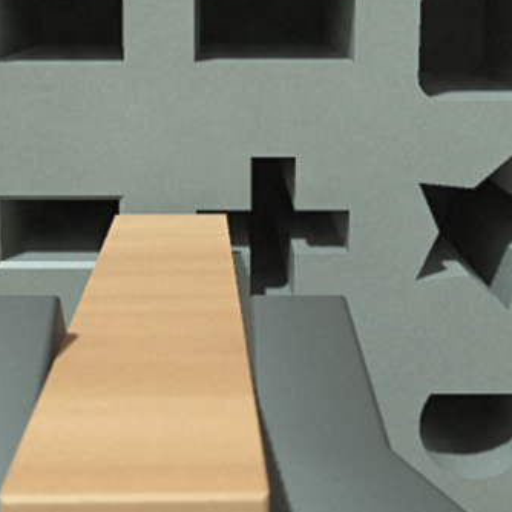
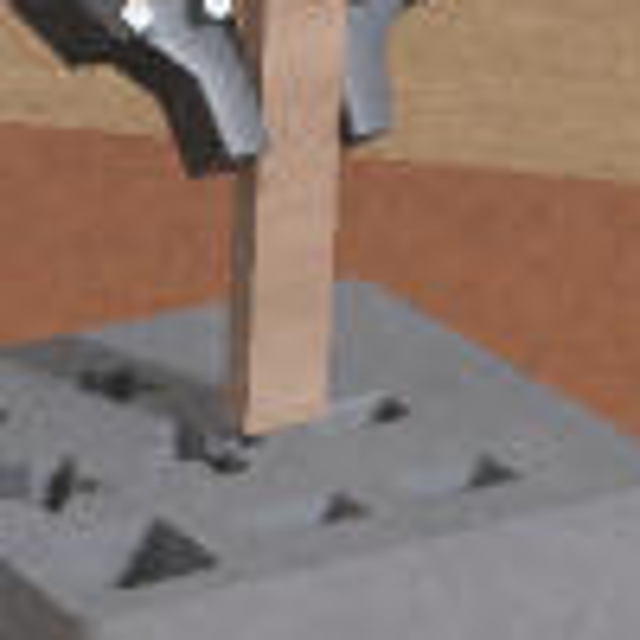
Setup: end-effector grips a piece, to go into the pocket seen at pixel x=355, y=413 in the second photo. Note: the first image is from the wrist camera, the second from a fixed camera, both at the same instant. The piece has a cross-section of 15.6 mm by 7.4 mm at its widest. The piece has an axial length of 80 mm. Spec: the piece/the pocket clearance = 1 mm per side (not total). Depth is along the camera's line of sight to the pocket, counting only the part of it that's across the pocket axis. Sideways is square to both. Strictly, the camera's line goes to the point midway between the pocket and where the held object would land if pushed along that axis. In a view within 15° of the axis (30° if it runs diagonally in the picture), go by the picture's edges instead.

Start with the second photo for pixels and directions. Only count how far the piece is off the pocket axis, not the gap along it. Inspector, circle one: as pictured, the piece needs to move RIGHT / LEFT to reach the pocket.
Right
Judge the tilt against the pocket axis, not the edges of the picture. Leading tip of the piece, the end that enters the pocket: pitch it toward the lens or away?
Toward the lens
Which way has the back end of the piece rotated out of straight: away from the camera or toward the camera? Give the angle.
Toward the camera, 3°
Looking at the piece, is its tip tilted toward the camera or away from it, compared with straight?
away
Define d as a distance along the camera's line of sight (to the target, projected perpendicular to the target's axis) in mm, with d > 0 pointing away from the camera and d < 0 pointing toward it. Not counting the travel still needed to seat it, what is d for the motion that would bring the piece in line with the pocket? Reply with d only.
9
